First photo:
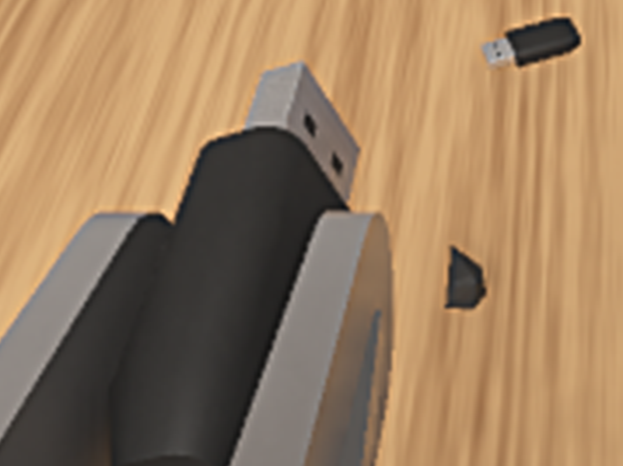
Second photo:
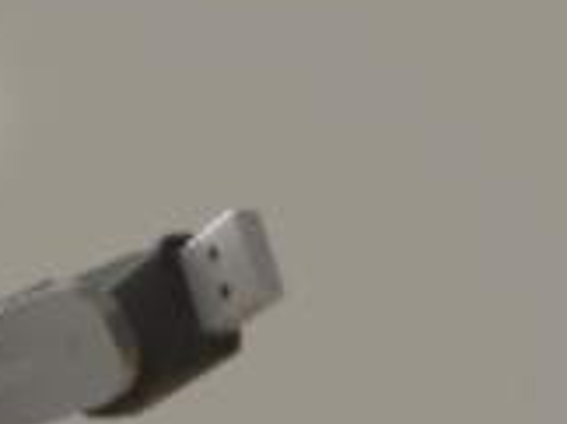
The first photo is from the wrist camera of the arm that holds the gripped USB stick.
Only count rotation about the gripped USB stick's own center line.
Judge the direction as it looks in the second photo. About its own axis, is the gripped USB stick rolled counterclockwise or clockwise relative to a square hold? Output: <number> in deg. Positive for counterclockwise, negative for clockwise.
-20
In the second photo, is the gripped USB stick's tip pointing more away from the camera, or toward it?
toward
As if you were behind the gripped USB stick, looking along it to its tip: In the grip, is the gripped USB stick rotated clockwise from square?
no
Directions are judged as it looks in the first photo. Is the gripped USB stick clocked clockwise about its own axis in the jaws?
no
